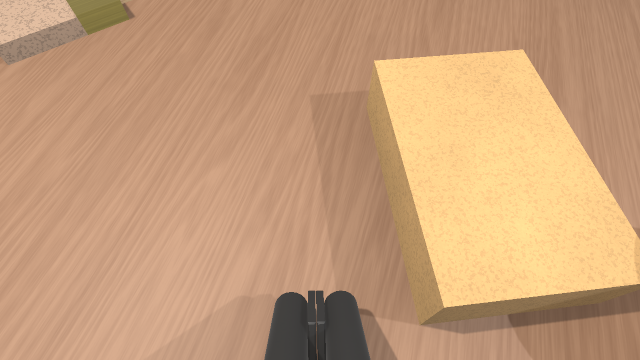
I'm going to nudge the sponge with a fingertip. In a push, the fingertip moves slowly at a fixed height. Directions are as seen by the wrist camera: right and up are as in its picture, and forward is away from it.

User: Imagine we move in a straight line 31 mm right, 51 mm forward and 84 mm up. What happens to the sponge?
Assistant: It slides, and turns clockwise by about 10° (seen from above).

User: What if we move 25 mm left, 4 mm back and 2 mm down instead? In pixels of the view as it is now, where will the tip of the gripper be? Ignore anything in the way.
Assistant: (240, 330)

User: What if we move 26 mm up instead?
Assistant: (316, 245)

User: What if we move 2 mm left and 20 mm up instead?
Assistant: (311, 261)
